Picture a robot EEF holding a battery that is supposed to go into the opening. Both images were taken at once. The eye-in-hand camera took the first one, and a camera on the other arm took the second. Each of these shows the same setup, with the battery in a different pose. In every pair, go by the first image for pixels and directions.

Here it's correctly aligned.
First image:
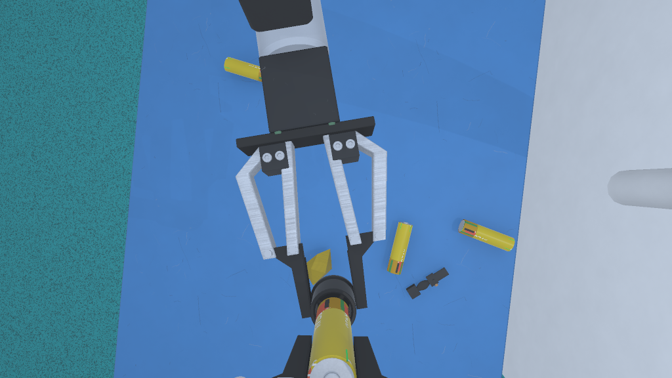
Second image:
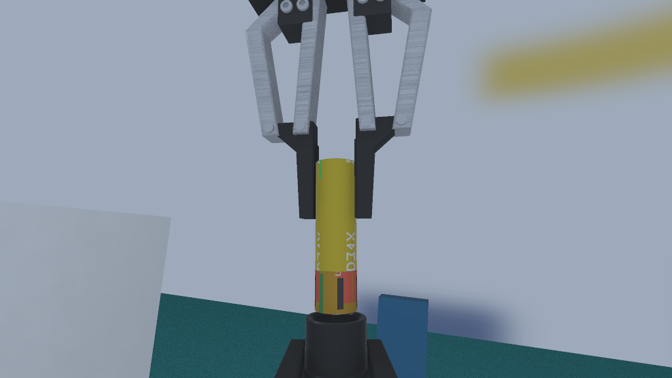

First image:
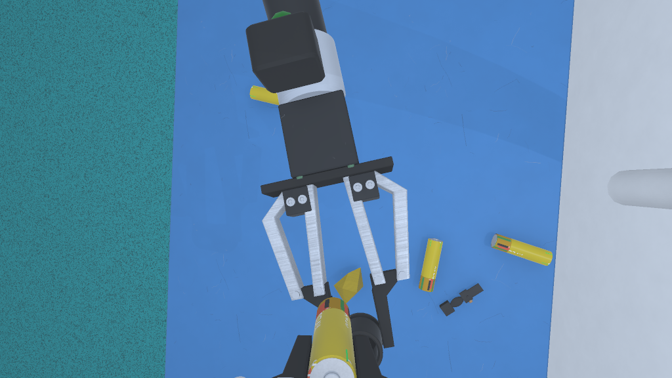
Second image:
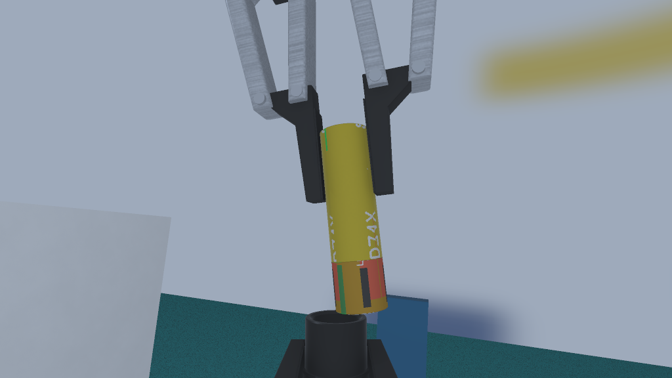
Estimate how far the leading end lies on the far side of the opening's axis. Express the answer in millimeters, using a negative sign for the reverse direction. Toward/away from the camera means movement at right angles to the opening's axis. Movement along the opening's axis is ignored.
-24
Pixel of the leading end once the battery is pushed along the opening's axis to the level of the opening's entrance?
(334, 307)
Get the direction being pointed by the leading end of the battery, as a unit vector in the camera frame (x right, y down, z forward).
[0.00, -0.01, 1.00]

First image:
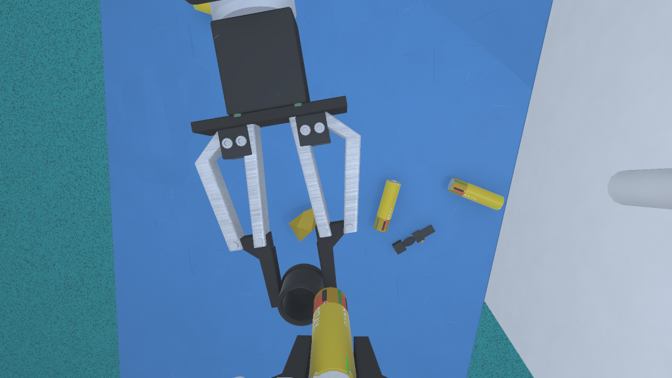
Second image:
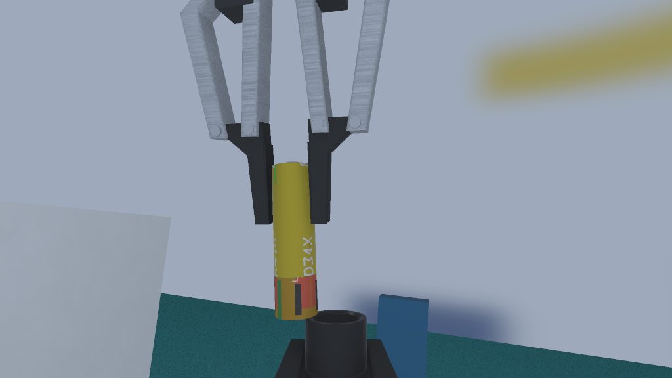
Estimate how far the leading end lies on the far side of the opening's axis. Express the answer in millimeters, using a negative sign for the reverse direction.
-4
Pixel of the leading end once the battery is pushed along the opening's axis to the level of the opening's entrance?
(330, 301)
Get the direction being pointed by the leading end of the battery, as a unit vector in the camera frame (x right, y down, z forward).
[-0.03, -0.17, 0.98]

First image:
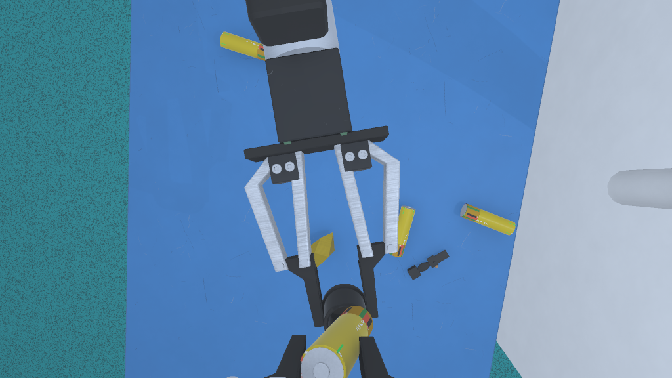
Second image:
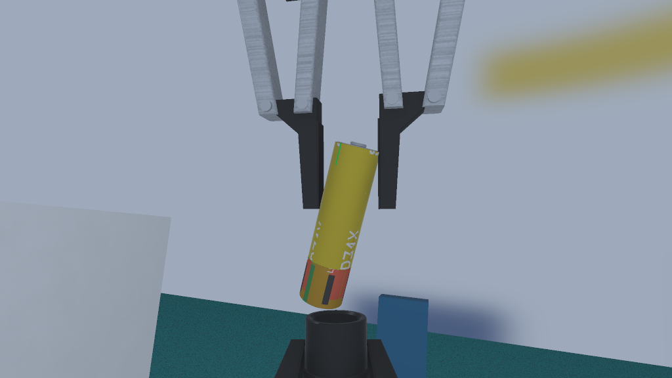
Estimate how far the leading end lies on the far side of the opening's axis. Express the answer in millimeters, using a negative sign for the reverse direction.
-5
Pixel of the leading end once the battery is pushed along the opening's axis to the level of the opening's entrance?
(355, 315)
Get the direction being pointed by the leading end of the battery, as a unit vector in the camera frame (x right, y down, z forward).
[0.26, 0.11, 0.96]

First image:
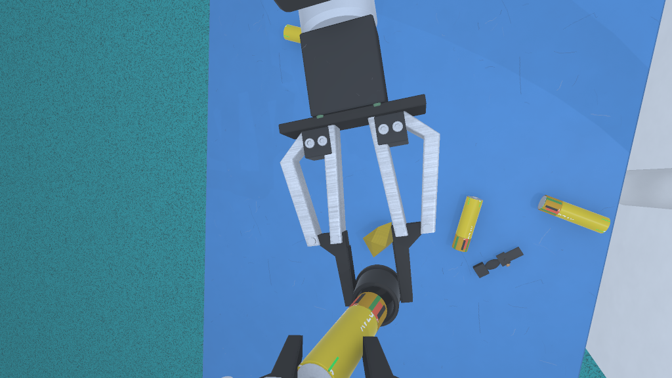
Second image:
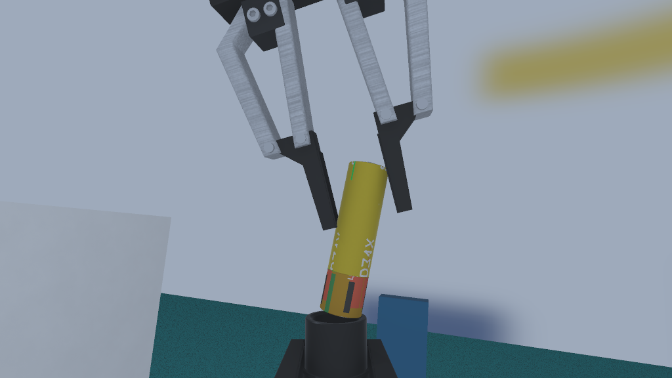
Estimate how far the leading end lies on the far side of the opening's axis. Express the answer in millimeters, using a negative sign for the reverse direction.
+1
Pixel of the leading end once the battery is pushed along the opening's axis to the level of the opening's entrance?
(371, 306)
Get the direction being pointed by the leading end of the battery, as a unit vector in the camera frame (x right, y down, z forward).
[0.41, -0.12, 0.90]
